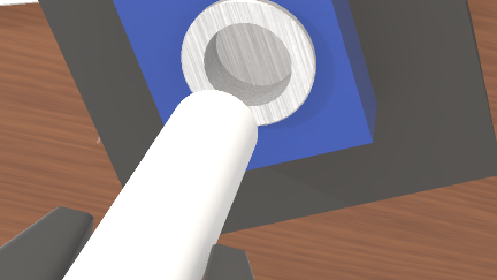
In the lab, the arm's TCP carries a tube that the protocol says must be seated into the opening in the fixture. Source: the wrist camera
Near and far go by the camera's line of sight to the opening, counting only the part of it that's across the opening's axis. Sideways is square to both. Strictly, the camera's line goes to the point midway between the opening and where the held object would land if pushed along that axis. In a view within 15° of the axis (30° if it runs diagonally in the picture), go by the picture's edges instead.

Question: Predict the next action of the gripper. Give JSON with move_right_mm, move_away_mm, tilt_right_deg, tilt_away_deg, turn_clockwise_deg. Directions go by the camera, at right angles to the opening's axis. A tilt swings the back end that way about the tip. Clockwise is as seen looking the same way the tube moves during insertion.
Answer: {"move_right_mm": -0.2, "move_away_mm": -0.7, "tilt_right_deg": 0, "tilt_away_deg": 0, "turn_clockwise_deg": 0}
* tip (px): (215, 129)
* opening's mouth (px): (247, 65)
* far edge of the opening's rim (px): (229, 100)
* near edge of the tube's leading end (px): (233, 95)
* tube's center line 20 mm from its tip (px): (186, 183)
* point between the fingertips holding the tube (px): (152, 240)
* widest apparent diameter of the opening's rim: 90 px
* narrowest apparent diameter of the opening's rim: 80 px
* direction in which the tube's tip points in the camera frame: [0.00, -0.45, 0.89]
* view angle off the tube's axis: 27.3°
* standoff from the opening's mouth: 31 mm
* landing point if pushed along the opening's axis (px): (247, 68)
